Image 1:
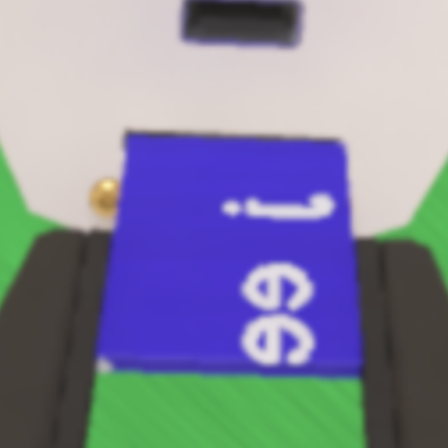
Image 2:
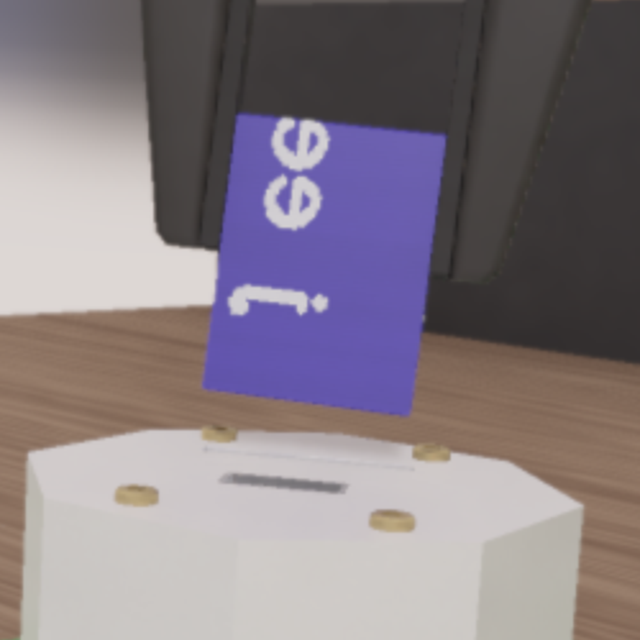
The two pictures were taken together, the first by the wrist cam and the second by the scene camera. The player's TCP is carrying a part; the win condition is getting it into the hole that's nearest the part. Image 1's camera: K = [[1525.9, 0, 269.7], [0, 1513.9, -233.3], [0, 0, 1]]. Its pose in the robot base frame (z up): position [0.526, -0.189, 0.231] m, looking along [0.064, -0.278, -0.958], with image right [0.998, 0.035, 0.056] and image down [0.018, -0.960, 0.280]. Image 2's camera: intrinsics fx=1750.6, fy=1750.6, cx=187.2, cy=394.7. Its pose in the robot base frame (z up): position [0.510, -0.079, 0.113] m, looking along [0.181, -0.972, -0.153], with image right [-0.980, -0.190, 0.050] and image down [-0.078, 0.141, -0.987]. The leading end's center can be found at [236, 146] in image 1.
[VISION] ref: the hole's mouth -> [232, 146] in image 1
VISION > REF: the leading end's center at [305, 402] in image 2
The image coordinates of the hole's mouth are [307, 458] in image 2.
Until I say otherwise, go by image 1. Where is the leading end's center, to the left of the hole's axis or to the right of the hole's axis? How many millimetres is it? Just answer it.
0.6 mm right
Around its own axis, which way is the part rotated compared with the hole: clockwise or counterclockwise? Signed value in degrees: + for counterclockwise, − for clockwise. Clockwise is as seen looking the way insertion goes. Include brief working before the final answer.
Across its leading end, its midline runs from [127, 142] to [346, 149]
Matched to the hole, that would run from [127, 138] to [345, 153]
So it's rolled about 2° counterclockwise
Answer: 2
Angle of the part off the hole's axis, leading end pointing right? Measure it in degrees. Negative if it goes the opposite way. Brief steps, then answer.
Leading end at [236, 146]
30 mm back along its center line: [229, 352]
If it were straight, that would be at [248, 316]
The difference has a component of 21.3 px left
At about 10.96 px/mm, that's 21.3 / 10.96 = 1.9 mm
Its back end leans asin(1.9 / 30) = 4° that way, so its leading end points right
Answer: 4
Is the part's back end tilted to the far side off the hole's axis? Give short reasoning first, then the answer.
If it were straight, the part would be seen about 30° from end-on
It's seen about 38° from end-on
Its back end leans 38 - 30 = 8° to the far side, so its leading end points to the near side
Answer: yes
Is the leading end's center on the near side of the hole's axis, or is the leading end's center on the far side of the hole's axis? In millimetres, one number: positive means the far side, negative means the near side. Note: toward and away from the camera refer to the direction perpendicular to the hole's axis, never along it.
-4.2
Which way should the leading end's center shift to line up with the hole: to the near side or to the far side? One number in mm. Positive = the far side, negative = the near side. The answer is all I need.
4.2
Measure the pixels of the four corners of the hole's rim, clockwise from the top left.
[123, 130], [340, 138], [338, 162], [122, 154]
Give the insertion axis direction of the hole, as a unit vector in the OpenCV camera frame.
[-0.06, -0.28, 0.96]
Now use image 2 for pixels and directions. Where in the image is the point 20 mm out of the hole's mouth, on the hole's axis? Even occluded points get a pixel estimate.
[318, 288]
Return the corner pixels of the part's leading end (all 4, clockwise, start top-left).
[201, 389], [205, 389], [410, 416], [409, 416]
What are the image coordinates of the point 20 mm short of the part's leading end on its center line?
[328, 229]
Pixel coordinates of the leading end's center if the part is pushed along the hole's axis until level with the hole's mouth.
[301, 464]
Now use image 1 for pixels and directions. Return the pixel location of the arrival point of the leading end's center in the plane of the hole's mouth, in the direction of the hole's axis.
[234, 113]
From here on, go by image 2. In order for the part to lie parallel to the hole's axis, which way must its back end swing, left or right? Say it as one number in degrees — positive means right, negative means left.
-4
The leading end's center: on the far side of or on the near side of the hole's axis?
near side
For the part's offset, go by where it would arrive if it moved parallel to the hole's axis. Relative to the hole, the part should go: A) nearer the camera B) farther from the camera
B
